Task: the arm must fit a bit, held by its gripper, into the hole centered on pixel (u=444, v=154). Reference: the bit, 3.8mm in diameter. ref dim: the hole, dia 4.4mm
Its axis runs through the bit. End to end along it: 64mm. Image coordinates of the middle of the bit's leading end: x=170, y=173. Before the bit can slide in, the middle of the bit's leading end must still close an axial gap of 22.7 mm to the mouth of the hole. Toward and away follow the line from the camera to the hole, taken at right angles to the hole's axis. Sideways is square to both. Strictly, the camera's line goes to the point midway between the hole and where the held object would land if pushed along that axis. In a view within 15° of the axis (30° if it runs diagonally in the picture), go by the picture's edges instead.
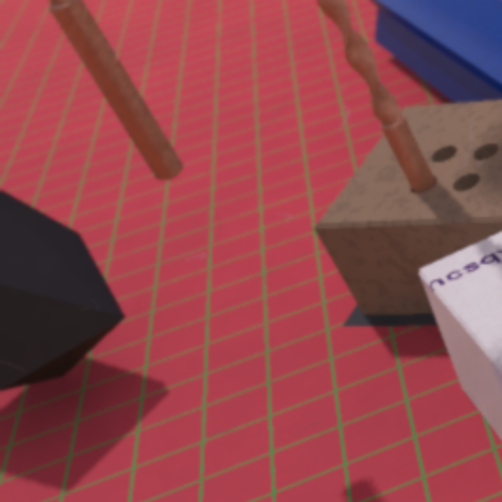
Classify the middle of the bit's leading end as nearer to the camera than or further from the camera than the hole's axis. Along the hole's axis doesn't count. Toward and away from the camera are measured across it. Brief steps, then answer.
Leading end at x=170, y=173, hole at x=444, y=154
Gap along the axis ≈ 22.7 mm
Pushed straight in, it lands at x=247, y=293
Its miss has a component of 33.0 px nearer to the camera
Scale that way ≈ 3.36 px/mm
Offset = 33.0 / 3.36 = 9.8 mm
Final answer: nearer
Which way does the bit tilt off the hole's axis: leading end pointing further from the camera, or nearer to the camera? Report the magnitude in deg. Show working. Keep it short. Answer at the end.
Leading end at x=170, y=173
20 mm back along its center line: x=97, y=55
If it were straight, that would be at x=93, y=52
The difference has a component of 4.2 px nearer to the camera
At about 2.87 px/mm, that's 4.2 / 2.87 = 1.5 mm
Its tail end leans asin(1.5 / 20) = 4° that way, so its leading end points further from the camera
Final answer: further, 4°
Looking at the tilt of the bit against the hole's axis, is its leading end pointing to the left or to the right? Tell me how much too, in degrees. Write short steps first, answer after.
Leading end at x=170, y=173
20 mm back along its center line: x=97, y=55
If it were straight, that would be at x=93, y=52
The difference has a component of 3.2 px to the right
At about 8.64 px/mm, that's 3.2 / 8.64 = 0.4 mm
Its tail end leans asin(0.4 / 20) = 1° that way, so its leading end points to the left
Final answer: left, 1°
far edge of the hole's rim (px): x=440, y=148
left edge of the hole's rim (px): x=431, y=160
